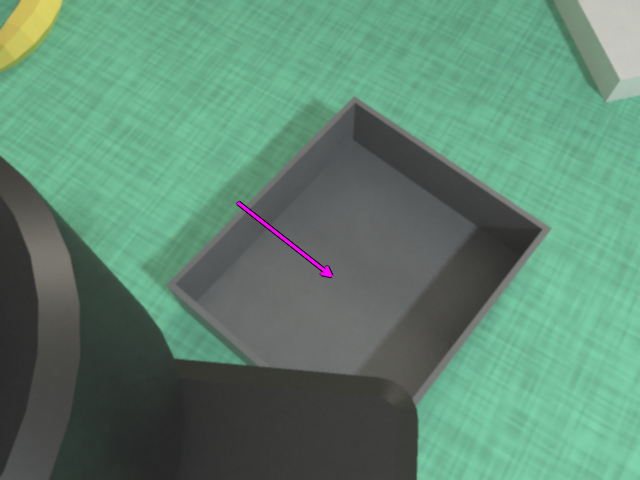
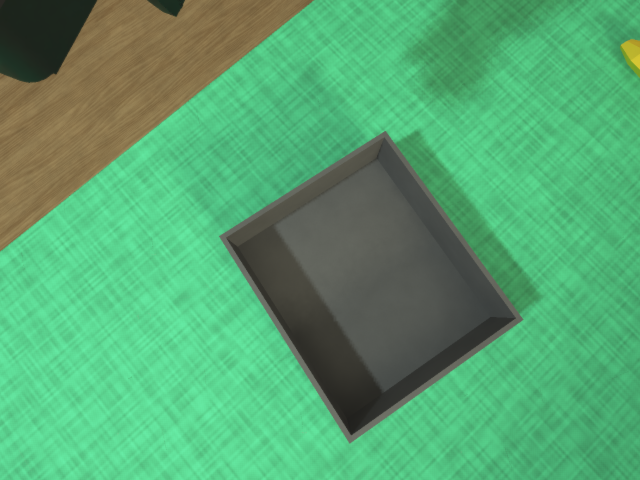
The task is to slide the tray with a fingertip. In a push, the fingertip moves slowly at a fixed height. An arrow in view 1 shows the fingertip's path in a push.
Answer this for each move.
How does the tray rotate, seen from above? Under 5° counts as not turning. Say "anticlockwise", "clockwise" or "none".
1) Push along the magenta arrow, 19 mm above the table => anticlockwise
